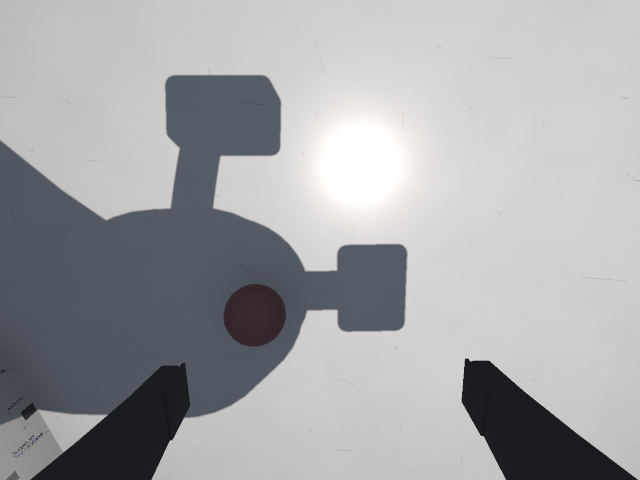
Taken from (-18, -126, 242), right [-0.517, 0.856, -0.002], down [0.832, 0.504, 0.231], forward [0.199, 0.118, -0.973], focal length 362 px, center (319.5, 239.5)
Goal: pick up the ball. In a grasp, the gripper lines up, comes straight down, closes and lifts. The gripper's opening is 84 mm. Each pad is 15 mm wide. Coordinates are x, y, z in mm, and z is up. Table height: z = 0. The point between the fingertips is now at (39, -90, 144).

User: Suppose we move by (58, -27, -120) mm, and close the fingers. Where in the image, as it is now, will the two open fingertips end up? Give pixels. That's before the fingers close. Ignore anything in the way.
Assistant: (177, 317) and (306, 315)

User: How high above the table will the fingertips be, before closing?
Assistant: 24 mm

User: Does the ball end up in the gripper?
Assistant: Yes.

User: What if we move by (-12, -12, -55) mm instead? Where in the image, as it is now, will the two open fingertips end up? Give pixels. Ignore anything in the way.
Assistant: (219, 275) and (408, 272)

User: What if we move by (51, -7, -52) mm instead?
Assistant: (164, 391) and (343, 388)
